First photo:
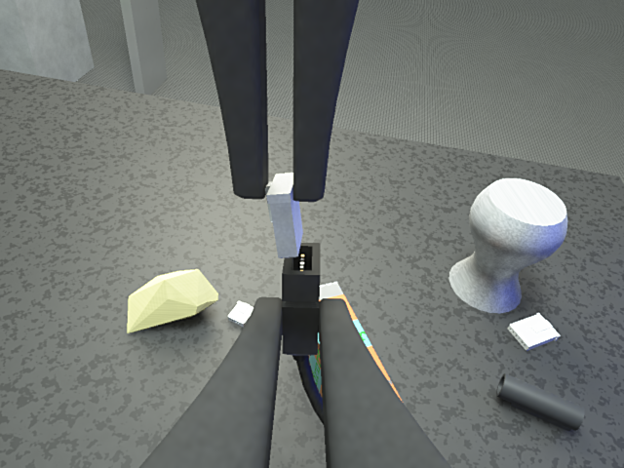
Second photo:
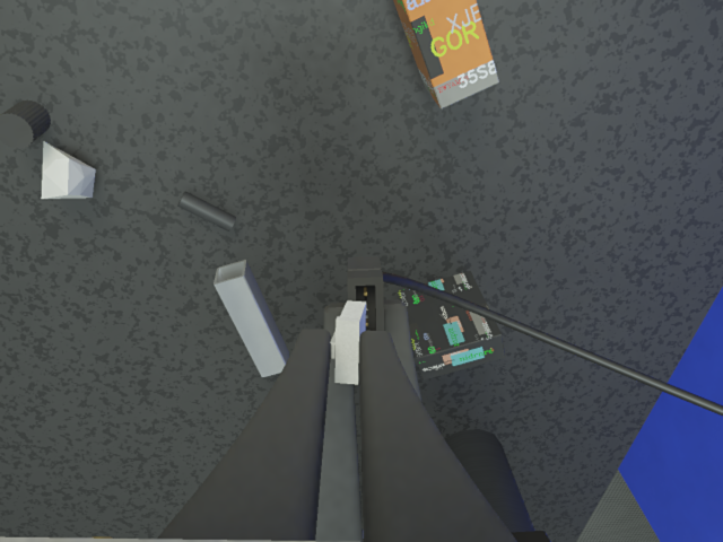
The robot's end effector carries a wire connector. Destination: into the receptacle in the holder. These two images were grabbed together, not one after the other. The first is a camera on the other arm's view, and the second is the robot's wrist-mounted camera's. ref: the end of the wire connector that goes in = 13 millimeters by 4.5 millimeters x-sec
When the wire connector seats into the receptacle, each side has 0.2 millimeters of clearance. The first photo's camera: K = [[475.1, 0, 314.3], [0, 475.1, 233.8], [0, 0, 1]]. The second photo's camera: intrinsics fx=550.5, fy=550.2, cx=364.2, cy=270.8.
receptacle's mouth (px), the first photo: (302, 257)
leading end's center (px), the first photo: (291, 245)
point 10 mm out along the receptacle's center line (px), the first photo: (302, 219)
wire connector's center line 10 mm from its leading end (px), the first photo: (285, 206)
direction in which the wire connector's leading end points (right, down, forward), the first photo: [0.11, 0.91, 0.41]
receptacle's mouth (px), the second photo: (366, 311)
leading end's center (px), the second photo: (356, 326)
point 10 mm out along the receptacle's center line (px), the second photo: (367, 325)
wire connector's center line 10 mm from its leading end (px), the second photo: (350, 342)
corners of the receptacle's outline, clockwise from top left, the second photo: (355, 285), (375, 285), (376, 336), (357, 337)
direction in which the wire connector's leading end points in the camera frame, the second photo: [0.11, -0.26, 0.96]
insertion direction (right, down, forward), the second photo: [-0.02, -0.25, 0.97]
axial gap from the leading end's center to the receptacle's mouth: 4.3 mm
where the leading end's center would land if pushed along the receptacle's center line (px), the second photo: (356, 320)
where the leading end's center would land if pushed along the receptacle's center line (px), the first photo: (291, 261)
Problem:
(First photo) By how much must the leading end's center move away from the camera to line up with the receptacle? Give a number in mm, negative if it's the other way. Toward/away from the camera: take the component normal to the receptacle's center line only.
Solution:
2.3
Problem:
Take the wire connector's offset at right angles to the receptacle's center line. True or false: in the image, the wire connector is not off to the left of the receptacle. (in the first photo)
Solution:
False
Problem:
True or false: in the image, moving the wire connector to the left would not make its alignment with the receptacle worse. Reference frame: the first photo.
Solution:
False
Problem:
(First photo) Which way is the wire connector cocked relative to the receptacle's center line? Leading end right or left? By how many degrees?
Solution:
8 degrees right
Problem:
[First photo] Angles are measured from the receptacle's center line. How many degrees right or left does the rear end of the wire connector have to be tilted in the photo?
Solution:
8° right.
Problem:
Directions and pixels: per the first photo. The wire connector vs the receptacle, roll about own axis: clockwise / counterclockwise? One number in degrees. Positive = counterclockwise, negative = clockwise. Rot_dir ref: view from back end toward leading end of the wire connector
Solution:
-3
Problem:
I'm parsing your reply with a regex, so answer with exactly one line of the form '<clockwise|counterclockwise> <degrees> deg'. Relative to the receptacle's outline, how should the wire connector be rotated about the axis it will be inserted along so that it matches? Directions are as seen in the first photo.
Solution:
counterclockwise 3 deg
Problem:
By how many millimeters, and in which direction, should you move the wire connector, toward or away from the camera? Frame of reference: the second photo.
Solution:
2.3 mm toward the camera
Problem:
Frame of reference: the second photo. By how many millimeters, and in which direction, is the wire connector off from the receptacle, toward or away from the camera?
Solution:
2.3 mm away from the camera
